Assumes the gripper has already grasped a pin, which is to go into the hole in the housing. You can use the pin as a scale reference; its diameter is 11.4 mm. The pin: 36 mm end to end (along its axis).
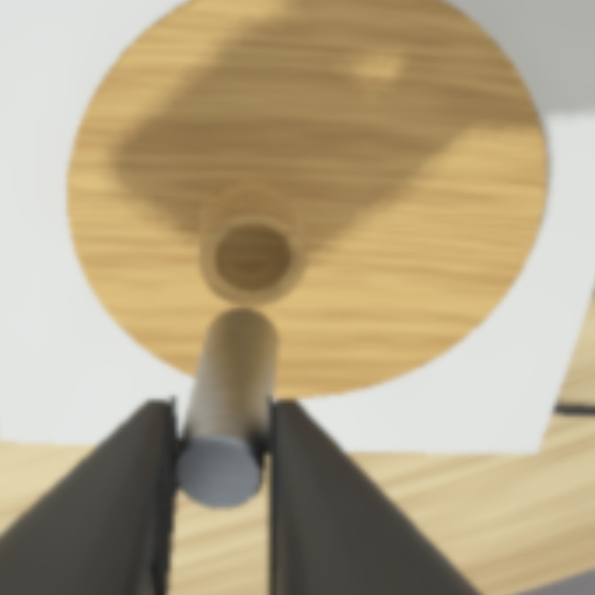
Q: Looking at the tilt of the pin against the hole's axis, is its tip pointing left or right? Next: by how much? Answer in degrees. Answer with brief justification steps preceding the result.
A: Tip at [242, 338]
30 mm back along its center line: [222, 449]
If it were straight, that would be at [254, 475]
The difference has a component of 28.3 px left
At about 7.79 px/mm, that's 28.3 / 7.79 = 3.6 mm
Its rear end leans asin(3.6 / 30) = 7° that way, so its tip points right
=> Right, 7°
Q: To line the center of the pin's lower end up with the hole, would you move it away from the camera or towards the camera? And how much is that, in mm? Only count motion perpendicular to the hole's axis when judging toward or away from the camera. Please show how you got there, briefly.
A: Tip at [242, 338], hole at [253, 262]
Gap along the axis ≈ 19.9 mm
Pushed straight in, it lands at [237, 270]
Its miss has a component of 6.8 px away from the camera
Scale that way ≈ 4.94 px/mm
Offset = 6.8 / 4.94 = 1.4 mm
=> Towards, 1.4 mm
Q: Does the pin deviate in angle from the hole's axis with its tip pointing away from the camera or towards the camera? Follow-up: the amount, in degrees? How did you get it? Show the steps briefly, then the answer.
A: Tip at [242, 338]
30 mm back along its center line: [222, 449]
If it were straight, that would be at [254, 475]
The difference has a component of 26.2 px towards the camera
At about 5.6 px/mm, that's 26.2 / 5.6 = 4.7 mm
Its rear end leans asin(4.7 / 30) = 9° that way, so its tip points away from the camera
=> Away, 9°
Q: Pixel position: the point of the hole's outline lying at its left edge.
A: [214, 265]
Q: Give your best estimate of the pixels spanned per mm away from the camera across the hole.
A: 5.0
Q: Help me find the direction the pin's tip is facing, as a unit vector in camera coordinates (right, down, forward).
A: [0.07, -0.46, 0.89]
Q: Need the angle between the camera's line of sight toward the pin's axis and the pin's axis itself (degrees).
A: 28°
